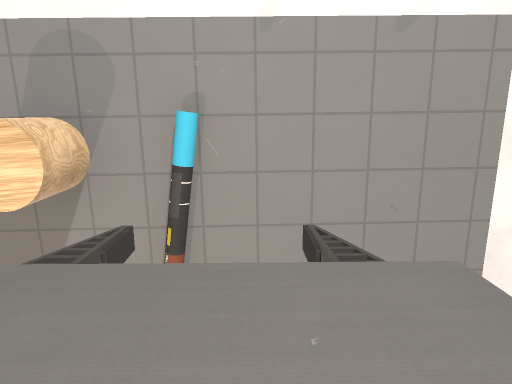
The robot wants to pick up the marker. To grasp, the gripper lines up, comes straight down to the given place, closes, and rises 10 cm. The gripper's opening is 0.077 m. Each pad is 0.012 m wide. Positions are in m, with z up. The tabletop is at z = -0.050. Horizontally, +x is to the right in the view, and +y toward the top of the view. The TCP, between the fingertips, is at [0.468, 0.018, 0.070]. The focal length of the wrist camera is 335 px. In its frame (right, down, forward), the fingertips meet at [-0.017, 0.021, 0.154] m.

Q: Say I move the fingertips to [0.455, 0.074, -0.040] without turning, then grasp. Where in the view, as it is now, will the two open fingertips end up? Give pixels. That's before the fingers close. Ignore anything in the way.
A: [159, 113] and [263, 113]

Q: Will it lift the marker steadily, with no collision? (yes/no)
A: no

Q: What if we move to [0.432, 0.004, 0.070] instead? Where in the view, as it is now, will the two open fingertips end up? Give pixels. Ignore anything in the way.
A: [58, 267] and [225, 265]

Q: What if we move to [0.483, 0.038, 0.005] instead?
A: [189, 172] and [310, 172]

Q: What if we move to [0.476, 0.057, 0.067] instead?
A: [147, 151] and [321, 151]

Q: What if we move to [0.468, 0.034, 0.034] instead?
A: [153, 188] and [292, 188]
